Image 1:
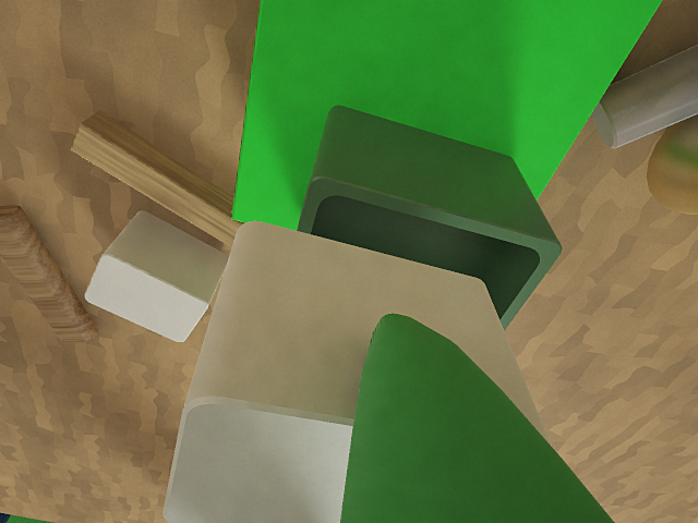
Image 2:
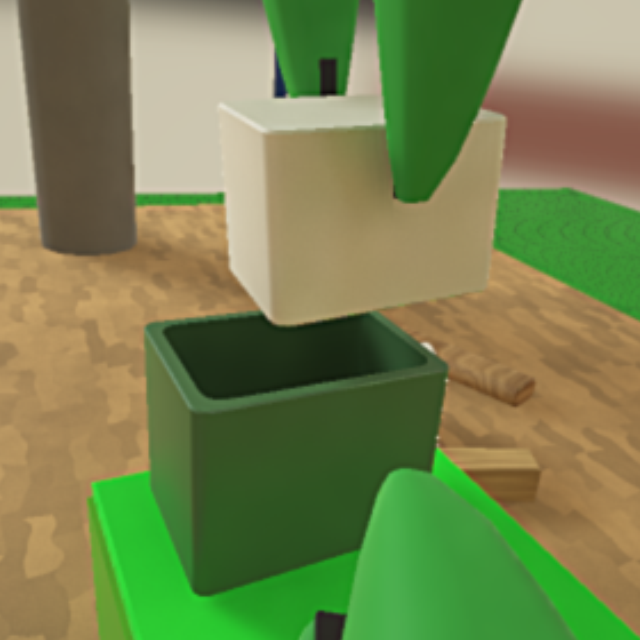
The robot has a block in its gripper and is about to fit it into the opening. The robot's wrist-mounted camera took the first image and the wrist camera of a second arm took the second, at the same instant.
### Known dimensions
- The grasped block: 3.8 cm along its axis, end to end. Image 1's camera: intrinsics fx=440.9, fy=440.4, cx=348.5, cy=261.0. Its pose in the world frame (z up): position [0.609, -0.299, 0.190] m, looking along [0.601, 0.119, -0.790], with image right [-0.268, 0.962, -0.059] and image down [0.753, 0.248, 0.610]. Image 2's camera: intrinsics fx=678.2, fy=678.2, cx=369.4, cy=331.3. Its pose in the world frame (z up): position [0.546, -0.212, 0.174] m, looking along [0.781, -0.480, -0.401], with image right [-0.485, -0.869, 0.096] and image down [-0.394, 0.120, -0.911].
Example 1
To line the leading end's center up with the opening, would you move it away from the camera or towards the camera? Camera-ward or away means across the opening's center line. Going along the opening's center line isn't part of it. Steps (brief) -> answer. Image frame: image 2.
Image 2: leading end at (356, 278), opening at (294, 344)
Image 1: leading end at (344, 314), opening at (408, 284)
Let g be the gap along the axis, d the offset away from image 2's camera, and s the offset to the right in image 2
s ≈ 13.0 mm
In image 2 it looks 16.1 mm out along the axis: 0.9 g + 0.43 d - 0.02 s = 16.1
In image 1 it looks -14.1 mm across the axis (right is positive): -0.78 d - 0.63 s = -14.1
Solving: g = 14.6 mm, d = 7.6 mm
Answer: towards
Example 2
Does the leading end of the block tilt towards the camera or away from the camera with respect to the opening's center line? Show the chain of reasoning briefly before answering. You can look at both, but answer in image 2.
If it were straight, the block would be seen about 71° from end-on
It's seen about 68° from end-on
Its tail end leans 71 - 68 = 3° towards the camera, so its leading end points away from the camera
Answer: away
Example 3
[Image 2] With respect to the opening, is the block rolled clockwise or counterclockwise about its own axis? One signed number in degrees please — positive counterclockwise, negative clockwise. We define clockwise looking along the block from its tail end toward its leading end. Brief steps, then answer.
Across its leading end, its midline runs from (251, 294) to (449, 263)
Matched to the opening, that would run from (253, 297) to (446, 261)
So it's rolled about 3° clockwise
Answer: -3
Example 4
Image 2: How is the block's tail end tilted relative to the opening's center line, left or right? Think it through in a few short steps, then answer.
Leading end at (356, 278)
30 mm back along its center line: (359, 146)
If it were straight, that would be at (368, 145)
The difference has a component of 10.0 px left
At about 4.71 px/mm, that's 10.0 / 4.71 = 2.1 mm
Its tail end leans asin(2.1 / 30) = 4° that way, so its leading end points right
Answer: left
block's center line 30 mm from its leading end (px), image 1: (348, 446)
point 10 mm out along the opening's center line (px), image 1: (410, 313)
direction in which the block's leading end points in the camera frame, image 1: [-0.03, -0.62, 0.79]
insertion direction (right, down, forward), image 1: [0.06, -0.61, 0.79]
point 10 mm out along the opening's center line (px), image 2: (297, 304)
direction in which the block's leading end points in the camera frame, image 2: [-0.03, 0.89, 0.45]
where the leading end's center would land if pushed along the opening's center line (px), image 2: (351, 335)
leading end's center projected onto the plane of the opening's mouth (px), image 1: (348, 271)
